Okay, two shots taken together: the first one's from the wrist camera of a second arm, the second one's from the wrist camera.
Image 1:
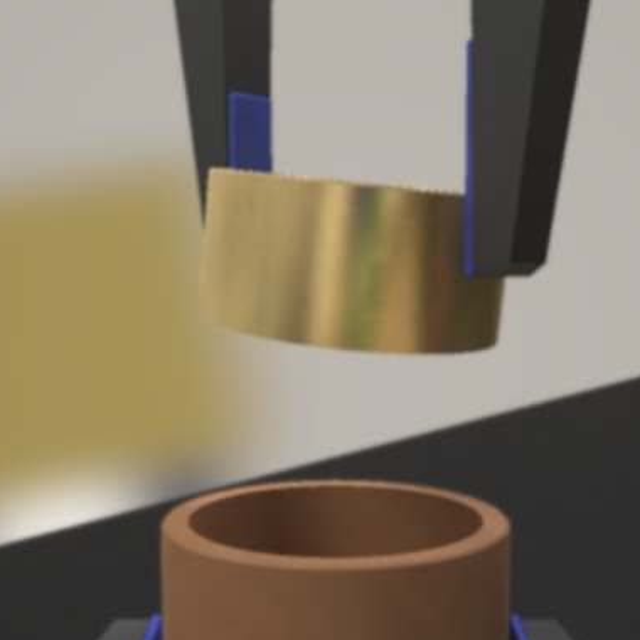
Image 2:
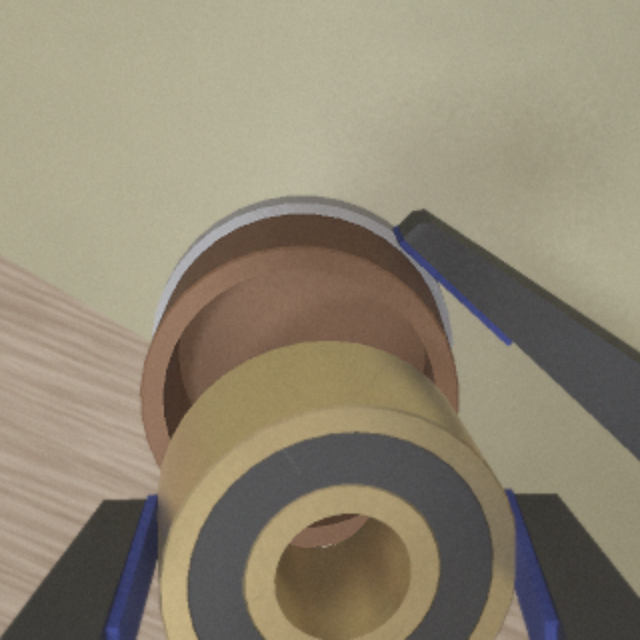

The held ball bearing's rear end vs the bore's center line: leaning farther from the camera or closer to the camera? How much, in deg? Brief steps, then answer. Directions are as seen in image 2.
Leading end at (318, 492)
20 mm back along its center line: (343, 577)
If it were straight, that would be at (317, 576)
The difference has a component of 1.3 px farther from the camera
At about 7.88 px/mm, that's 1.3 / 7.88 = 0.2 mm
Its rear end leans asin(0.2 / 20) = 1° that way, so its leading end points closer to the camera
Answer: farther, 1°

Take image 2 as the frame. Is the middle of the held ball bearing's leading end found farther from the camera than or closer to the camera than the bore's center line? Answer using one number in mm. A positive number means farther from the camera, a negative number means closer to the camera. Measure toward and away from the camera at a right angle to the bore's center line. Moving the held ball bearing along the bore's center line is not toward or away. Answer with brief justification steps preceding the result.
Image 2: leading end at (318, 492), bore at (299, 401)
Image 1: leading end at (348, 323), bore at (335, 516)
Let g be the gap along the axis, d the offset away from image 2's camera, and s the offset to the right in image 2
s ≈ 3.1 mm
In image 2 it looks 11.7 mm out along the axis: 0.4 g + 0.92 d - 0.02 s = 11.7
In image 1 it looks 27.4 mm out along the axis: 0.97 g - 0.16 d - 0.18 s = 27.4
Solving: g = 28.9 mm, d = 0.2 mm
Answer: 0.2

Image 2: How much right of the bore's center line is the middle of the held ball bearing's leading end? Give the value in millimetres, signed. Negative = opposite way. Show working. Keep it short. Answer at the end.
Leading end at (318, 492), bore at (299, 401)
Gap along the axis ≈ 28.8 mm
Pushed straight in, it lands at (318, 403)
Its miss has a component of 19.2 px right
Scale that way ≈ 6.27 px/mm
Offset = 19.2 / 6.27 = 3.1 mm
Answer: 3.1

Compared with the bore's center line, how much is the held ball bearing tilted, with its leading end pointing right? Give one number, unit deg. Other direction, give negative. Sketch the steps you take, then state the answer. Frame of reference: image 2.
Leading end at (318, 492)
20 mm back along its center line: (343, 577)
If it were straight, that would be at (317, 576)
The difference has a component of 26.1 px right
At about 8.58 px/mm, that's 26.1 / 8.58 = 3.0 mm
Its rear end leans asin(3.0 / 20) = 9° that way, so its leading end points left
Answer: -9
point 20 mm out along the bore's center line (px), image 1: (335, 382)
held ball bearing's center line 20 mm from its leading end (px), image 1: (362, 183)
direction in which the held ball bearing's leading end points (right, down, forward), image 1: [-0.10, 0.98, 0.19]
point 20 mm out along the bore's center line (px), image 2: (296, 459)
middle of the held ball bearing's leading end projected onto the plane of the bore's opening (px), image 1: (348, 520)
